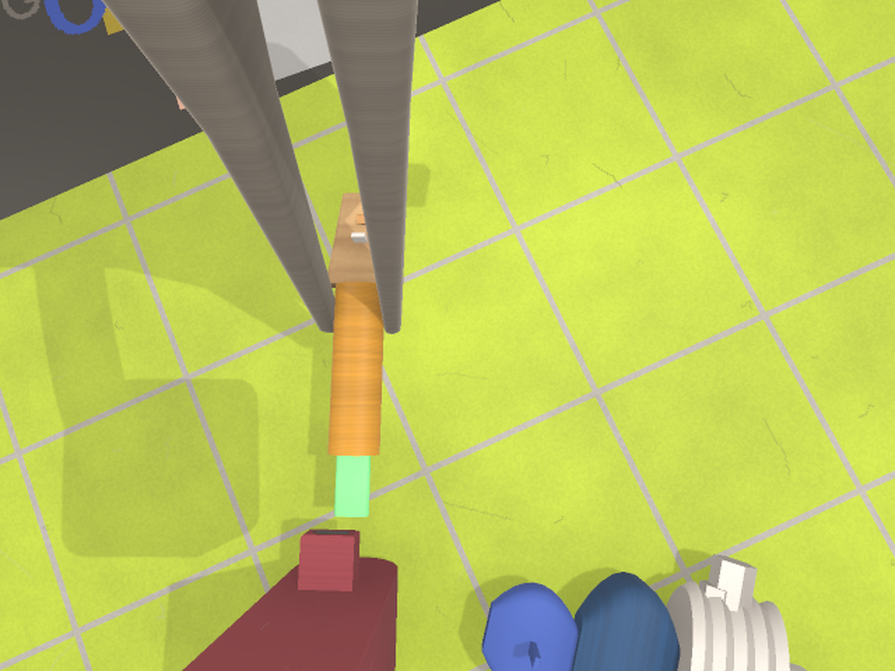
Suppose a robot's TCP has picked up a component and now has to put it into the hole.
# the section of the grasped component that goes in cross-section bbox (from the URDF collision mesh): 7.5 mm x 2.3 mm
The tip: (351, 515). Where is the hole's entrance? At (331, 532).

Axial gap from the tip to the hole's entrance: 0.31 cm
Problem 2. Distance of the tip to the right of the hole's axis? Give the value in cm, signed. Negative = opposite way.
0.41
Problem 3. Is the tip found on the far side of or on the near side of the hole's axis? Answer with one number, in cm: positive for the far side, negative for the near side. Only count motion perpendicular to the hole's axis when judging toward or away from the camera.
0.09
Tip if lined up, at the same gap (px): (331, 517)
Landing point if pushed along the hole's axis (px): (350, 530)
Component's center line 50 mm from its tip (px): (360, 289)
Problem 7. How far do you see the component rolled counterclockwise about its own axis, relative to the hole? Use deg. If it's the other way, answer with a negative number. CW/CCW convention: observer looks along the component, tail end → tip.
3
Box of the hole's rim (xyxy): [312, 530, 349, 534]
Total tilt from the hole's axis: 0 degrees
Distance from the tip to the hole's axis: 0.42 cm
